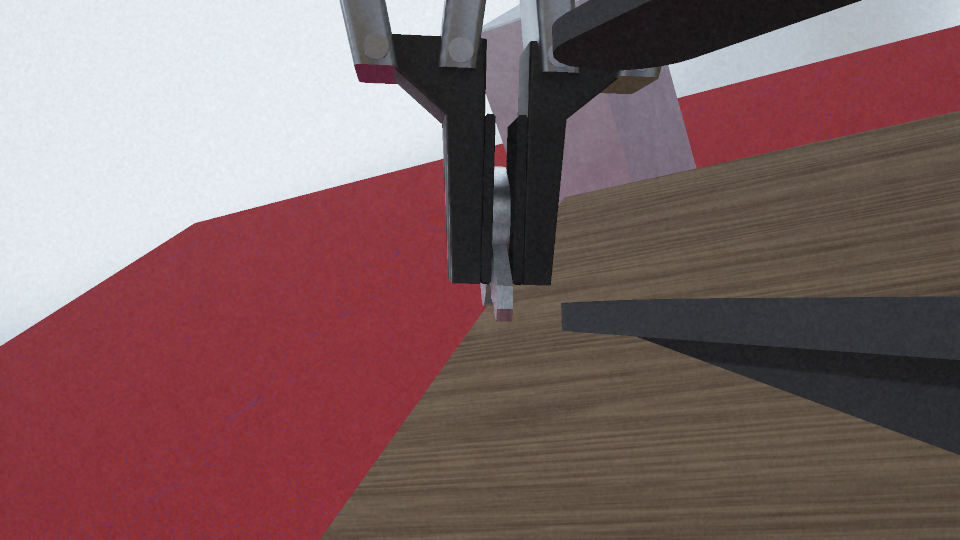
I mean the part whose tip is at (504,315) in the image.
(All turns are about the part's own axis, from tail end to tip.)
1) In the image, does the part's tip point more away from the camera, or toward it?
Toward
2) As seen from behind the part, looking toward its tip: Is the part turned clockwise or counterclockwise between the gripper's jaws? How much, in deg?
0 degrees
